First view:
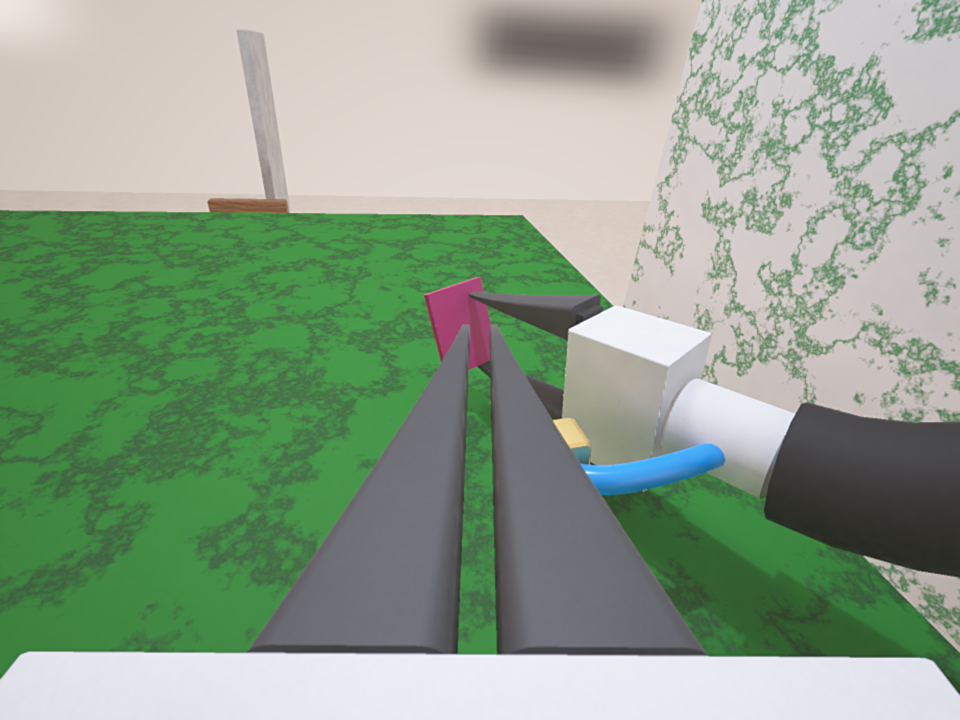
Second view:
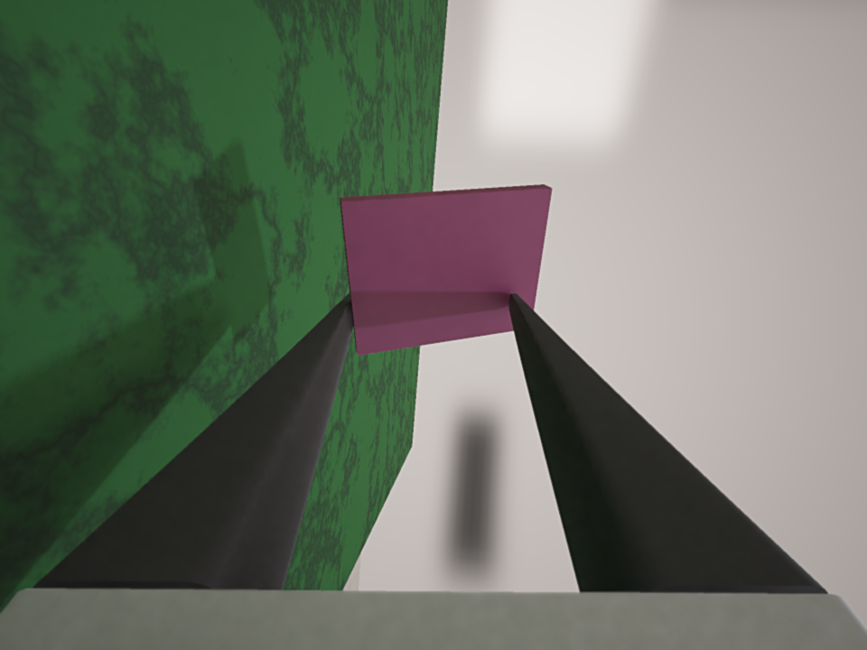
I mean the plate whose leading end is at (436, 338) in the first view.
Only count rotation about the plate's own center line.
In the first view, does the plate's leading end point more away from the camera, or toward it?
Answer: toward
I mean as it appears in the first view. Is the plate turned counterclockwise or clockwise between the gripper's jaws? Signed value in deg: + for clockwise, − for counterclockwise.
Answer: -16.3
